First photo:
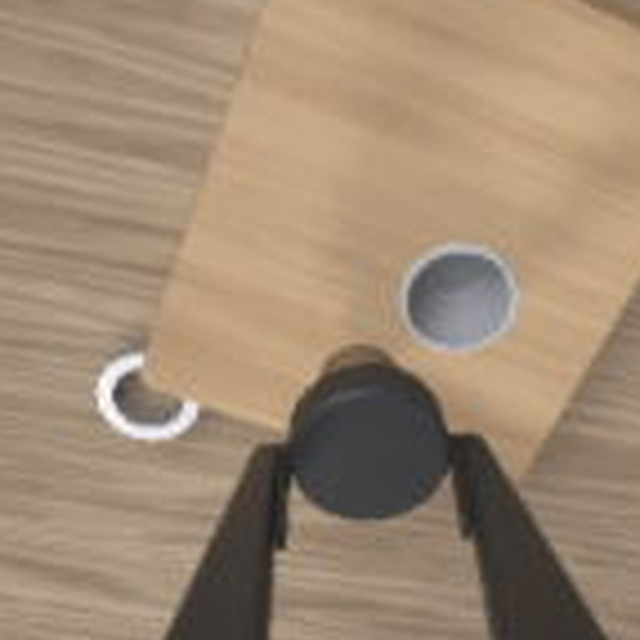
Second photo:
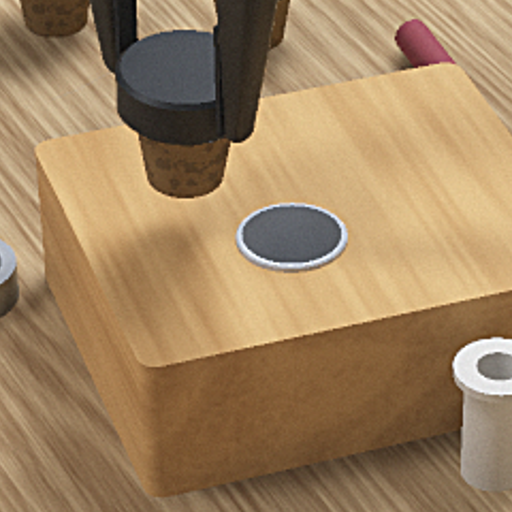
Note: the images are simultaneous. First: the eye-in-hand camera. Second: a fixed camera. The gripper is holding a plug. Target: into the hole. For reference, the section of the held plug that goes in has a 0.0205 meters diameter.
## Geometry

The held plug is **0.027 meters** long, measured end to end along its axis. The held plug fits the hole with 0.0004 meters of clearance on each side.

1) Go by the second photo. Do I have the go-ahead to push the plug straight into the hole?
Not yet. Tilt the plug's tail end 2 degrees left and 2 degrees farther from the camera, pivoting on its leading end. Shift the plug 22.2 mm right and 7.8 mm closer to the camera. Then push it straight in.
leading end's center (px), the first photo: (359,381)
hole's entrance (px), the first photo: (459,301)
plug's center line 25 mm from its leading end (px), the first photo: (370,452)
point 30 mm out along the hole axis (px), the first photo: (476,377)
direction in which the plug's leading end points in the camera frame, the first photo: [-0.11, -0.54, 0.83]
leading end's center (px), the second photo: (185,175)
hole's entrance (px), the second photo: (291,234)
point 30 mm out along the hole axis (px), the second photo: (290,113)
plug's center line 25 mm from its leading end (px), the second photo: (185,76)
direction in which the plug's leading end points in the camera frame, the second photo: [-0.02, 0.72, 0.69]
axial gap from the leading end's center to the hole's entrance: 10.3 mm
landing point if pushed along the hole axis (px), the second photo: (186,215)
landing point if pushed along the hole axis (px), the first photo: (358,355)
